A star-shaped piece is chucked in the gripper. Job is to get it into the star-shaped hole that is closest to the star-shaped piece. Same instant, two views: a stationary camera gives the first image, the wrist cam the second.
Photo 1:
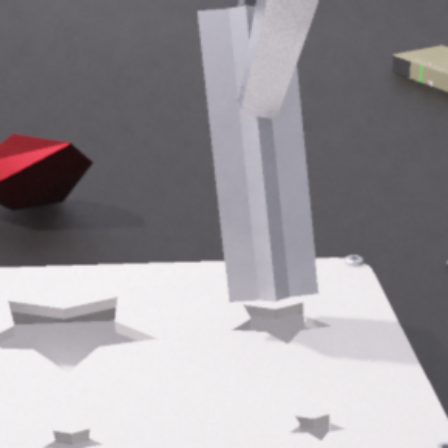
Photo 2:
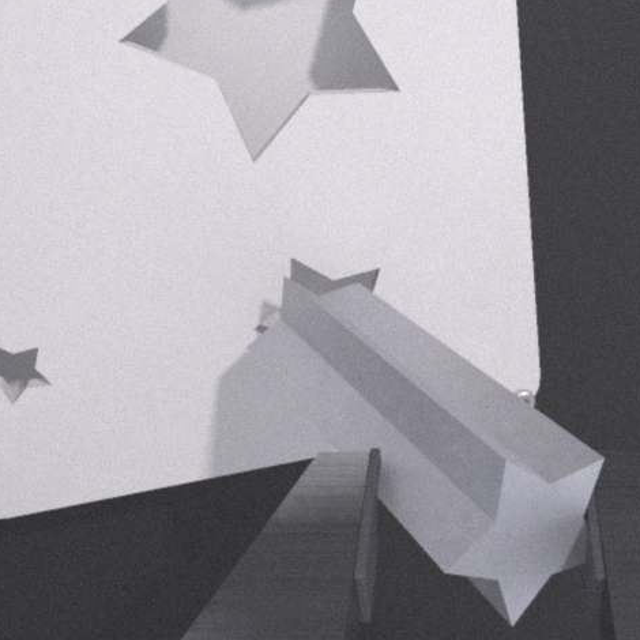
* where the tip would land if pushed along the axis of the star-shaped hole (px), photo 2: (309, 309)
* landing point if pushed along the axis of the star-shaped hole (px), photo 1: (272, 326)
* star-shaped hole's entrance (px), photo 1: (279, 321)
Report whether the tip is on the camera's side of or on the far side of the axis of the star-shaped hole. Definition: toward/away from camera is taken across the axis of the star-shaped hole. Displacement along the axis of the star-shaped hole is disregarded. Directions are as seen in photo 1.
camera's side
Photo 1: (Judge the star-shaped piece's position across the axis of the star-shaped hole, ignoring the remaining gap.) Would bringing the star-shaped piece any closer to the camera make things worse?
Yes
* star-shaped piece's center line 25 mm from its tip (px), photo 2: (354, 369)
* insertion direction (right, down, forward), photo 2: [-0.21, -0.46, 0.86]
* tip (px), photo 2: (311, 331)
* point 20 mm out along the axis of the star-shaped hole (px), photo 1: (280, 267)
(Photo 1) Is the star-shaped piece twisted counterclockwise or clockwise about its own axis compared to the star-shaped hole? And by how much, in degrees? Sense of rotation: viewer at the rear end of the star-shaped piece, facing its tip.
5 deg clockwise
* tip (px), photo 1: (273, 296)
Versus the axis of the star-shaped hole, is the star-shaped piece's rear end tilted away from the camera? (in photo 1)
yes
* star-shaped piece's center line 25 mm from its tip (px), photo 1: (265, 222)
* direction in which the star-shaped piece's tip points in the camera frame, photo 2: [-0.50, -0.31, 0.80]
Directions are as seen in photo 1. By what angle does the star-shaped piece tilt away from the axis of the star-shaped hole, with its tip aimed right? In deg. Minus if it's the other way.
7
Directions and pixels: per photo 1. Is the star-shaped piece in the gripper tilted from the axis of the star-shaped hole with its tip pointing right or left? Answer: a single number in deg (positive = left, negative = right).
-7
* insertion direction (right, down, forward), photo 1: [-0.09, 0.89, 0.45]
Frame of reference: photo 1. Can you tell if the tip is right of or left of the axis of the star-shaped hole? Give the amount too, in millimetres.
2 mm left
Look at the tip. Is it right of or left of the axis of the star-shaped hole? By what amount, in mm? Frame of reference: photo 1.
2 mm left
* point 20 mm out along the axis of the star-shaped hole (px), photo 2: (333, 357)
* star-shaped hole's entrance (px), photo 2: (327, 317)
